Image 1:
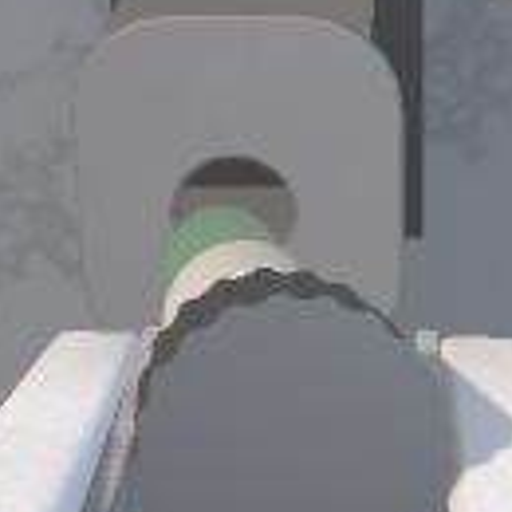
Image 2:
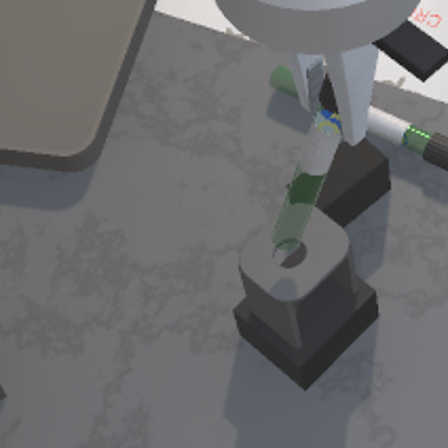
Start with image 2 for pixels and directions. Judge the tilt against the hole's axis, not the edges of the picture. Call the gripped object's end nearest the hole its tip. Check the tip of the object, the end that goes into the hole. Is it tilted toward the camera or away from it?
Toward the camera
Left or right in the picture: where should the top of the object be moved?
Left
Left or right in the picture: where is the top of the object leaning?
Right
